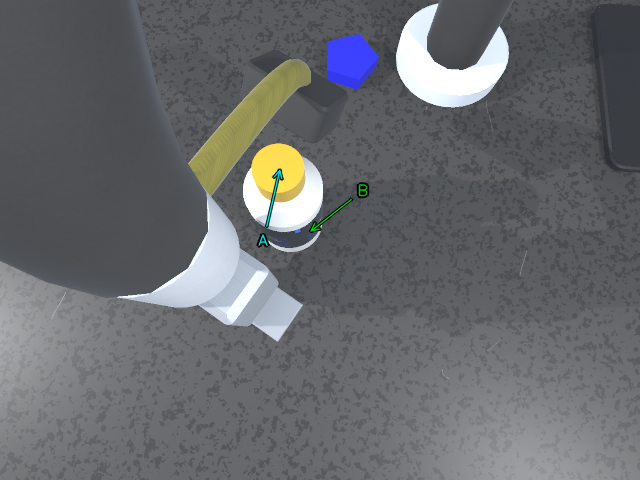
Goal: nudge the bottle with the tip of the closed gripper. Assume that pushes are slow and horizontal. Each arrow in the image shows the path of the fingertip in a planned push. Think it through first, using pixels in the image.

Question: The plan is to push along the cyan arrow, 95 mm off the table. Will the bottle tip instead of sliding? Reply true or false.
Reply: Center of mass: (286, 203)
Path: (266, 226) to (279, 170)
The push is 95 mm up, and the edge of the base is 24 mm past the center of mass.
Tipping takes table friction over about 0.3, and most tables have more.
Answer: true
